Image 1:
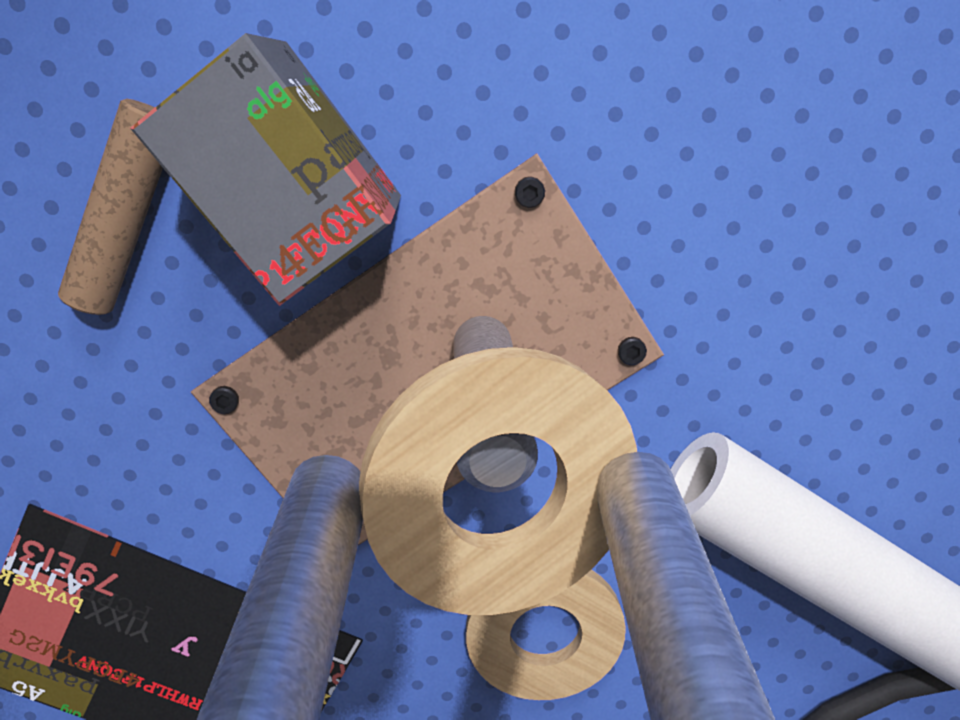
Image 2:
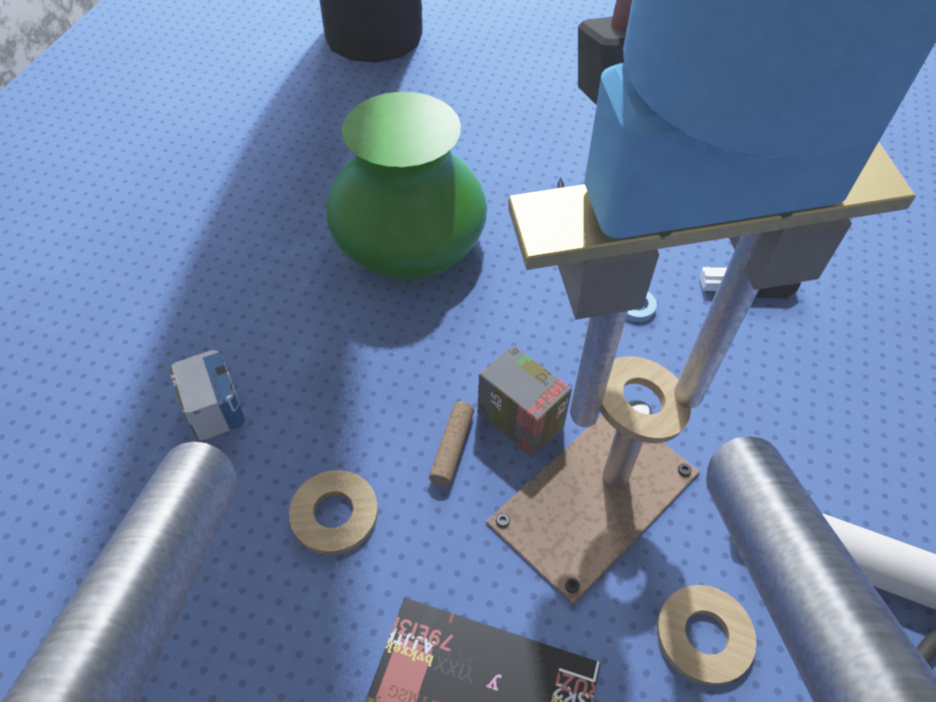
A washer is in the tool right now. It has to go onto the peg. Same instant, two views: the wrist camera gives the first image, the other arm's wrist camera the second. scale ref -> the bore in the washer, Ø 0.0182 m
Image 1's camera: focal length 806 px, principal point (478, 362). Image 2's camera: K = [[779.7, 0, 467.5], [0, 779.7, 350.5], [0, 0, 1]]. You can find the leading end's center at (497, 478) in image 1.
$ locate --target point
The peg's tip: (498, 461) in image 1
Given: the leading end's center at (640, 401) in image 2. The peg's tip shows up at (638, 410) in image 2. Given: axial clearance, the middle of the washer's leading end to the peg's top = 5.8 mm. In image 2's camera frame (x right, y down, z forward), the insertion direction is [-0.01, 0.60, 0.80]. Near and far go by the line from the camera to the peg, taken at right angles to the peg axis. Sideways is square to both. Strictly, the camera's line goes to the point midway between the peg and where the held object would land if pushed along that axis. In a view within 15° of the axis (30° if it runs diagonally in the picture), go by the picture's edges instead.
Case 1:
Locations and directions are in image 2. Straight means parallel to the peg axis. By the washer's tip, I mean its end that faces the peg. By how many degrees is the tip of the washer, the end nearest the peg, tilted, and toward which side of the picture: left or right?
10° to the left

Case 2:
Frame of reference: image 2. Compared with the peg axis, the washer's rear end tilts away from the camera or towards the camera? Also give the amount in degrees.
away, 7 degrees

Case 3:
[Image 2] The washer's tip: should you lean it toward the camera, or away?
away
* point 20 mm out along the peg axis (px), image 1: (507, 532)
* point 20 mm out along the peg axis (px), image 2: (648, 382)
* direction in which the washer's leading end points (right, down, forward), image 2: [-0.22, 0.62, 0.76]
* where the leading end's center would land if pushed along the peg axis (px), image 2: (637, 409)
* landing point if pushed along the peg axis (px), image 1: (495, 460)
